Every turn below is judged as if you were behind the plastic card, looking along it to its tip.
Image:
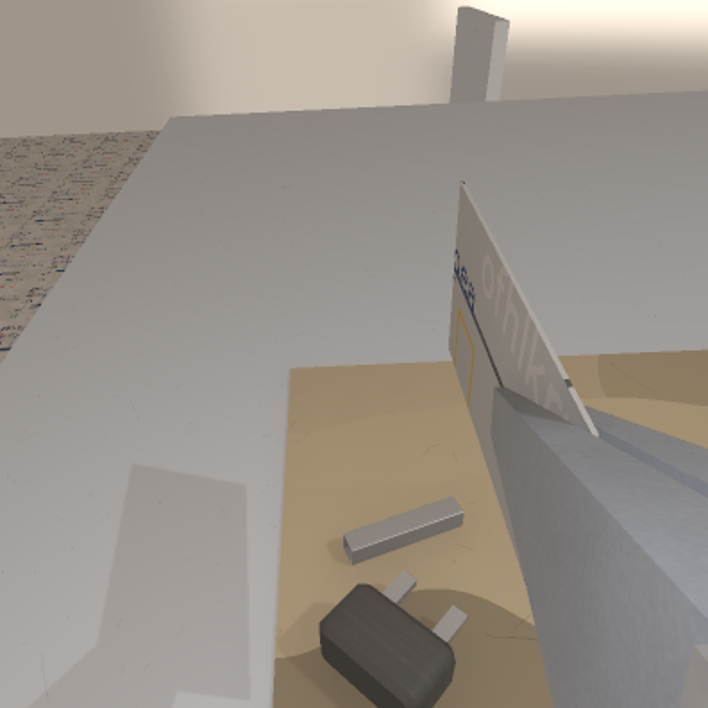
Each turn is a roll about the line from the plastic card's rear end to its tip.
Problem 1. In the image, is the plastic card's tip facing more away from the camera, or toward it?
Away

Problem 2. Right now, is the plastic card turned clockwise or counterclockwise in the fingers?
Counterclockwise

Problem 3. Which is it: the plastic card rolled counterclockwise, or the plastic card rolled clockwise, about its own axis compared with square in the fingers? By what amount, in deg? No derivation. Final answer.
Counterclockwise, 3 deg
